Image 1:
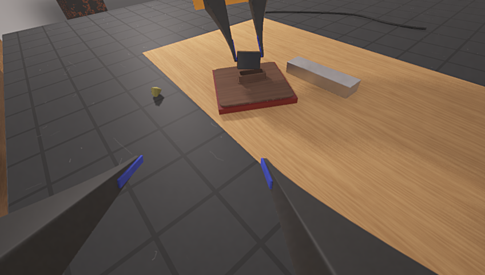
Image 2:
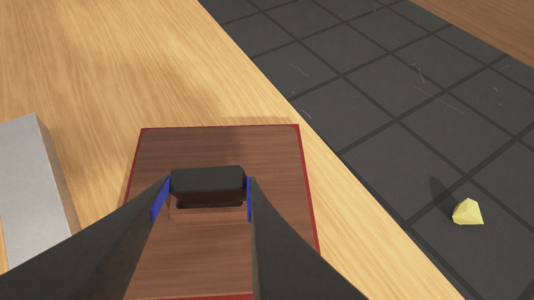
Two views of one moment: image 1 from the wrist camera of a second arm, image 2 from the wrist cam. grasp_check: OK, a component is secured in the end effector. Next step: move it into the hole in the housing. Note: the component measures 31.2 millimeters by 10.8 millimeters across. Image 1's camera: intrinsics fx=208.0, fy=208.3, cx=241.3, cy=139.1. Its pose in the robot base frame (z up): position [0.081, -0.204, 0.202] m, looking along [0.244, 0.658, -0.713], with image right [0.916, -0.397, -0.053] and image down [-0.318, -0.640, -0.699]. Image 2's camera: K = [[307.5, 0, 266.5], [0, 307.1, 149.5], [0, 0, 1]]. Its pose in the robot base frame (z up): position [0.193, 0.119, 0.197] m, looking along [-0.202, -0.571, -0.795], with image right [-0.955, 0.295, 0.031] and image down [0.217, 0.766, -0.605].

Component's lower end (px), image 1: (248, 68)
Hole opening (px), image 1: (251, 71)
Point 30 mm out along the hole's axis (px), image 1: (250, 50)
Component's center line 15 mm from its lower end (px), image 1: (248, 57)
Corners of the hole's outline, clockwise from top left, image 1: (239, 71), (261, 68), (263, 72), (240, 75)
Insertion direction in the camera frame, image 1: [0.05, 0.70, 0.71]
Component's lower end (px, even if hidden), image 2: (217, 191)
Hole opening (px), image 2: (209, 196)
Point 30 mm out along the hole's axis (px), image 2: (201, 162)
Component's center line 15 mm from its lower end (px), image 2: (209, 183)
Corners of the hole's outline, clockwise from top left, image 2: (178, 187), (242, 184), (242, 206), (175, 209)
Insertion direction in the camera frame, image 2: [-0.03, 0.61, 0.80]
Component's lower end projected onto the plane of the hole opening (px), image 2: (218, 197)
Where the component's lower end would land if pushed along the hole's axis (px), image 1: (248, 72)
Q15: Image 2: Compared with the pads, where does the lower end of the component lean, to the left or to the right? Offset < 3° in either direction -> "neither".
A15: Right
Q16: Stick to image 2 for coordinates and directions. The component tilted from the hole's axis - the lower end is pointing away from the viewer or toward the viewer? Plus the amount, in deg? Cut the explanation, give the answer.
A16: 13° away
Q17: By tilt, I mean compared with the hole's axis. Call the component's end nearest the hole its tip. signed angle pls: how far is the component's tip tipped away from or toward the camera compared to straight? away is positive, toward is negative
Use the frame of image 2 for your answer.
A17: +13°
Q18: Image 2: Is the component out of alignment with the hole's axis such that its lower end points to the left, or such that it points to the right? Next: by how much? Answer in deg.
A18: 10° right
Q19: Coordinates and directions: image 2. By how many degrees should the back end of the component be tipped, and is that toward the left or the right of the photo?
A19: 10°, toward the right.
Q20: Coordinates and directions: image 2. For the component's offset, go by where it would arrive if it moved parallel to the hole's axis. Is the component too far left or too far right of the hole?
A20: right
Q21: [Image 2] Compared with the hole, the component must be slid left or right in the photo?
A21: Left
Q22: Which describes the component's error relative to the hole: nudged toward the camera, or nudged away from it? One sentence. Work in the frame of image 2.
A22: It's nudged toward the camera.
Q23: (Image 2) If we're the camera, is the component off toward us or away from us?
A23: toward us
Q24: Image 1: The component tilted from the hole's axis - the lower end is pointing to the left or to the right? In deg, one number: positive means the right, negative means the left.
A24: -4
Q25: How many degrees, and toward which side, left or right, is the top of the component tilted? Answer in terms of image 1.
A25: 4 degrees, right
